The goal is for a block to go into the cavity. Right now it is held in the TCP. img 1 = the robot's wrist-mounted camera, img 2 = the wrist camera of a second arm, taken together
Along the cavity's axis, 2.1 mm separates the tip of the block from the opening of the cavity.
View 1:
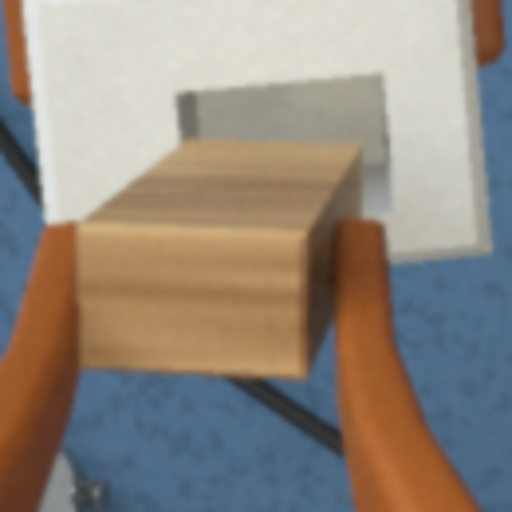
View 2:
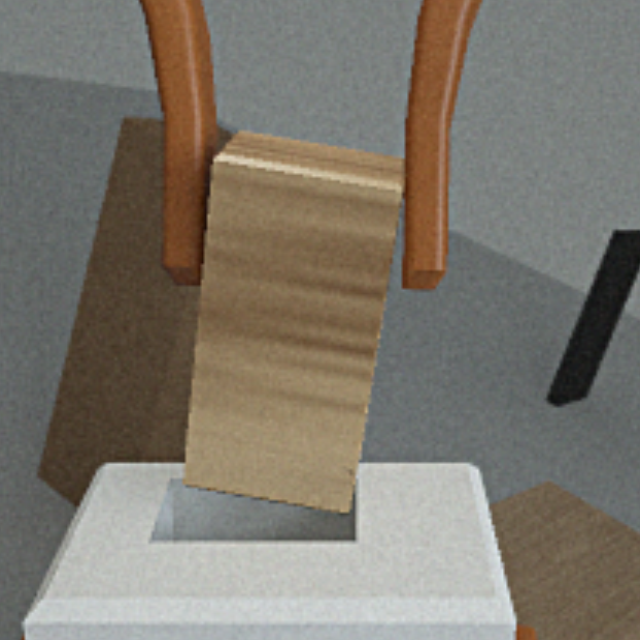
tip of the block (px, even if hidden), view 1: [274, 196]
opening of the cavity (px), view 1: [285, 152]
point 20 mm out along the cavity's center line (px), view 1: [281, 203]
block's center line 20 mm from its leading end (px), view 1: [237, 242]
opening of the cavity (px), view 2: [258, 508]
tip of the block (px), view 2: [273, 477]
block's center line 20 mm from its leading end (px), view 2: [293, 326]
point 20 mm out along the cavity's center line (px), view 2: [253, 350]
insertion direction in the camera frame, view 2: [0.00, 0.94, 0.35]
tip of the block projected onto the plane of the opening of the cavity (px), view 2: [274, 492]
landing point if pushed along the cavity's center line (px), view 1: [275, 190]
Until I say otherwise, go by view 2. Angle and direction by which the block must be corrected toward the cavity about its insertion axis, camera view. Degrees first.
5° counterclockwise
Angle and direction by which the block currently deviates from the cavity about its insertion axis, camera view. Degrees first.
5° clockwise
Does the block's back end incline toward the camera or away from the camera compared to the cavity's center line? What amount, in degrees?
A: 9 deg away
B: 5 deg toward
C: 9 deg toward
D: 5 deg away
B
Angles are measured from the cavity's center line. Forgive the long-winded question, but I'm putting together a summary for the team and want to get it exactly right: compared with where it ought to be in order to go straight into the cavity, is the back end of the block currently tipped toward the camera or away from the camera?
Toward
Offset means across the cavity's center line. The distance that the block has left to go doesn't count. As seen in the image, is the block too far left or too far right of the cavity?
Too far right
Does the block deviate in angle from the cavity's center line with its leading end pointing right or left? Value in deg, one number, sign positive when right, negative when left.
-8
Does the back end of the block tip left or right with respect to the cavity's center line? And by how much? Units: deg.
8 deg right
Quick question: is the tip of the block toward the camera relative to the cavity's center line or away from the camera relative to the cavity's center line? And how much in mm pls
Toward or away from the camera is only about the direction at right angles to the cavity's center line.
4 mm away
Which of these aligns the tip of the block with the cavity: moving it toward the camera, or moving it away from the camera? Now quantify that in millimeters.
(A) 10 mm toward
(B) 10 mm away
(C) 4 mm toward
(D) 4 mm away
C
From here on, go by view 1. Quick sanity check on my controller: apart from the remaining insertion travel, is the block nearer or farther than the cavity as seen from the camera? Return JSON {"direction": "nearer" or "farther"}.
{"direction": "farther"}
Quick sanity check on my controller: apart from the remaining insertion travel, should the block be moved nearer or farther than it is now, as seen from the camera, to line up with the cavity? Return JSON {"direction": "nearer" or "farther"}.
{"direction": "nearer"}
